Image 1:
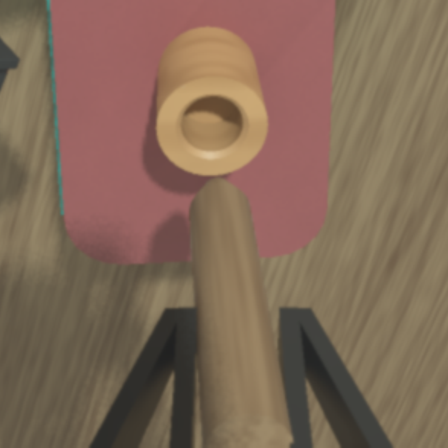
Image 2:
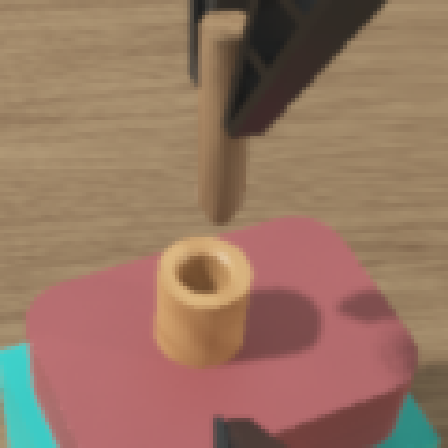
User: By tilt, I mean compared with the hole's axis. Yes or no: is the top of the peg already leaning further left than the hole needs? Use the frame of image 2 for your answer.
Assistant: yes

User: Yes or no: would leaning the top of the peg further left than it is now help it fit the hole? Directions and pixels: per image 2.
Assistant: no

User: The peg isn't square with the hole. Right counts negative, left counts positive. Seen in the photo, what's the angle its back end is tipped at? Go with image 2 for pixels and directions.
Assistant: 2°

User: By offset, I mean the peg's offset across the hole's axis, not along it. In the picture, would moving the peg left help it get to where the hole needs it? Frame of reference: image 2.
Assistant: Yes

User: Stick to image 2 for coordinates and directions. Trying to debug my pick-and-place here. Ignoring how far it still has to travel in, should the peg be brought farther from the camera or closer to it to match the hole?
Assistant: Closer

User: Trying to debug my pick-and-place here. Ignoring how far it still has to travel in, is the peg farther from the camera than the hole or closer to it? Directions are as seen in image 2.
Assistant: Farther
